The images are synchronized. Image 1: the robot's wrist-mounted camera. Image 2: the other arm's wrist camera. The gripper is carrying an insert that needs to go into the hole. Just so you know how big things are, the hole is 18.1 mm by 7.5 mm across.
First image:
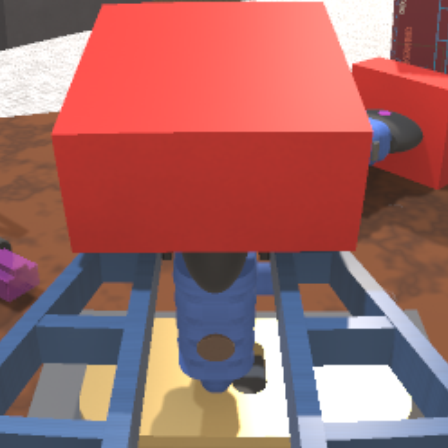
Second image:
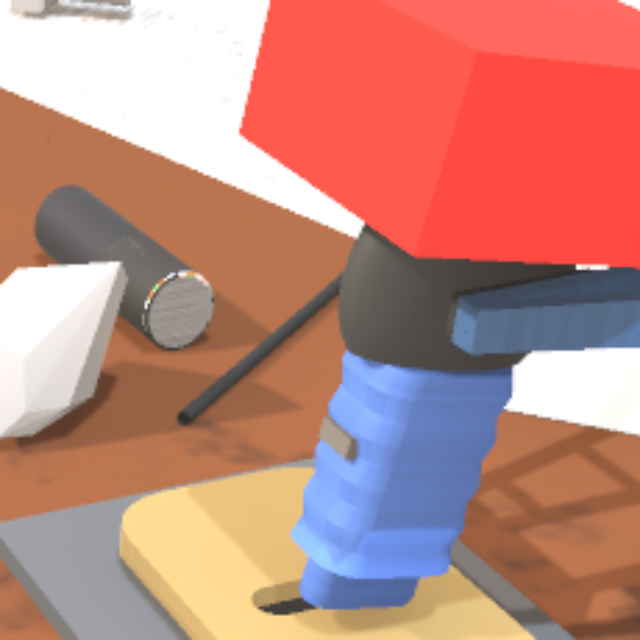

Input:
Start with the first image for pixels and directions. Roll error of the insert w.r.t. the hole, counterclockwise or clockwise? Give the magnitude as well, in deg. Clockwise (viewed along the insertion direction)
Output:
0°
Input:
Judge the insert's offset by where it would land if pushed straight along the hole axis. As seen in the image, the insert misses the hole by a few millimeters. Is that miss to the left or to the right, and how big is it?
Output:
To the left, 7 mm
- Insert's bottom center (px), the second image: (355, 596)
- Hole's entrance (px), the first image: (248, 366)
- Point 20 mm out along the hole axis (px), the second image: (330, 456)
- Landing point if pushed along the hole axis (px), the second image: (352, 614)
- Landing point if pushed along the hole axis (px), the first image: (216, 372)
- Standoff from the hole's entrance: 3 mm
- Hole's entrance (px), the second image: (313, 592)
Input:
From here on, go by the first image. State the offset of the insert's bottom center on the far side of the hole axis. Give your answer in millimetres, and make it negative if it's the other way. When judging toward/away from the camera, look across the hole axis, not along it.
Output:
-2
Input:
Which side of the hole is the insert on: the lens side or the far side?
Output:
the lens side
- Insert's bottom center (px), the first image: (216, 362)
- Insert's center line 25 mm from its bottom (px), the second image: (414, 417)
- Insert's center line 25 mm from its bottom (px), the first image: (215, 276)
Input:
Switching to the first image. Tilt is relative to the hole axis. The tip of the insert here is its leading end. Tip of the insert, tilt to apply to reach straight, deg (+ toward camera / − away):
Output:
11°
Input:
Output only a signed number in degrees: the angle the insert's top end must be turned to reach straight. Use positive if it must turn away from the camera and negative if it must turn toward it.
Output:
11
